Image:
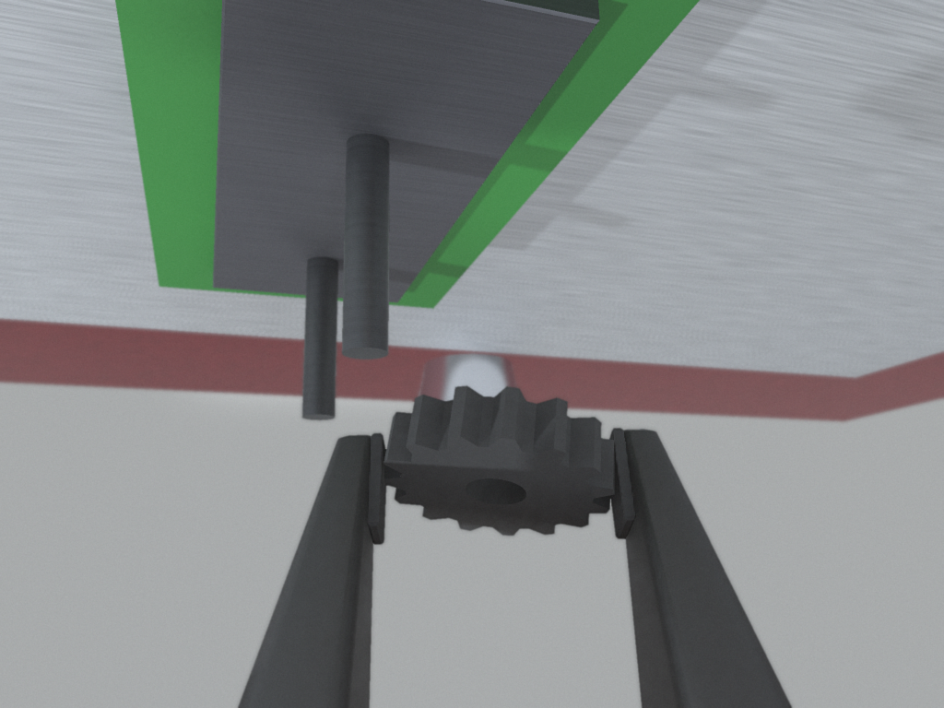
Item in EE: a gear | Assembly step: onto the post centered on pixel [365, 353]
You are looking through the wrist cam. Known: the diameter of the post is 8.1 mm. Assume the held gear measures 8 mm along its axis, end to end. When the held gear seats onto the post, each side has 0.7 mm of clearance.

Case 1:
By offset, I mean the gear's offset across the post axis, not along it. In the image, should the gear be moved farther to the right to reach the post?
No
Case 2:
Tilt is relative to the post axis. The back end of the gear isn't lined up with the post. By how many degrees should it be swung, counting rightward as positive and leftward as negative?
+8°
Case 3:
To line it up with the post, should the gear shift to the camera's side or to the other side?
the other side
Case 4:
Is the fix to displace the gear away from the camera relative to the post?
Yes
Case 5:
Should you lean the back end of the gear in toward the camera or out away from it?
away
